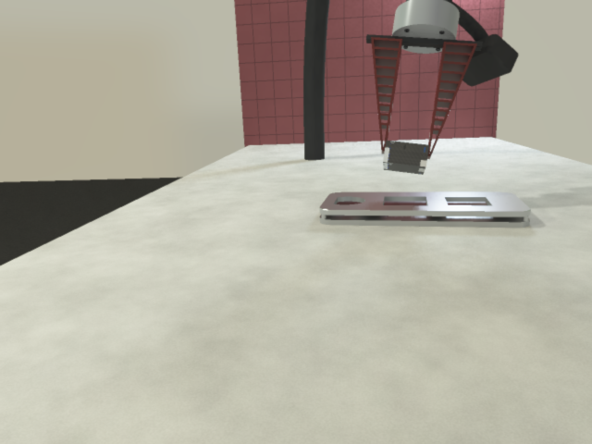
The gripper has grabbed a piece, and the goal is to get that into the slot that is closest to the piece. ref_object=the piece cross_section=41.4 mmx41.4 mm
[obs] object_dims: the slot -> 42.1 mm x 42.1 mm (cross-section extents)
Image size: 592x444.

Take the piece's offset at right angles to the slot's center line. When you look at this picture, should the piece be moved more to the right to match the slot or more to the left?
right
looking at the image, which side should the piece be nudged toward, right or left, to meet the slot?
right
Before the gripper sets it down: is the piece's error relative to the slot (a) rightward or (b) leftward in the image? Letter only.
b
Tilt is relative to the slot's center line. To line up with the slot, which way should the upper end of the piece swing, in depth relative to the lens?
Toward the lens
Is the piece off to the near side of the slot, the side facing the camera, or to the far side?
far
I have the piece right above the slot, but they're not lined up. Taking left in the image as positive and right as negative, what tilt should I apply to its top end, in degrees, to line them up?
7°
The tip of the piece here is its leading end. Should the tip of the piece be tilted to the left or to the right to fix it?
The tip should be tilted to the right.
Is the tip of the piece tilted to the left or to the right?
The tip is tilted to the left.
